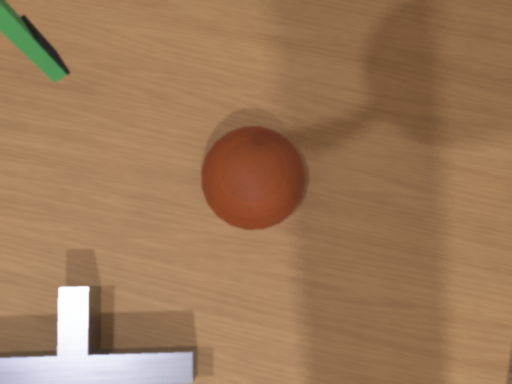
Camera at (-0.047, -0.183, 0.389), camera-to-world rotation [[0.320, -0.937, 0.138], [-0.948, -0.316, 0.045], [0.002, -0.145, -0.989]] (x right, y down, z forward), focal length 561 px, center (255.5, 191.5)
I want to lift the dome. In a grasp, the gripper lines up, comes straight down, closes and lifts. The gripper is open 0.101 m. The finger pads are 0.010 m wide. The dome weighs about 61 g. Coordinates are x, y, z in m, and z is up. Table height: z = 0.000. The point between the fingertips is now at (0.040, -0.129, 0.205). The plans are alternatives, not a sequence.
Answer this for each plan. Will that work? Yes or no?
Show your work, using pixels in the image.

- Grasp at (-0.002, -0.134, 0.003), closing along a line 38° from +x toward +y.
Open fingertips: (184, 123) and (232, 258)
Their height above the table: 0.003 m
Way in: clear.
The fingers overlap it by 0.020 m from their tips.
They only catch its edge, so the first finger pushes it aside.
Answer: No

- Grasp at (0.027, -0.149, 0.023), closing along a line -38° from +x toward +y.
Open fingertips: (178, 193) and (304, 111)
Their height above the table: 0.023 m
Way in: clear.
The fingers overlap it by 0.012 m from their tips.
They meet a corner or a slope.
That's too steep for friction to hold.
Answer: No
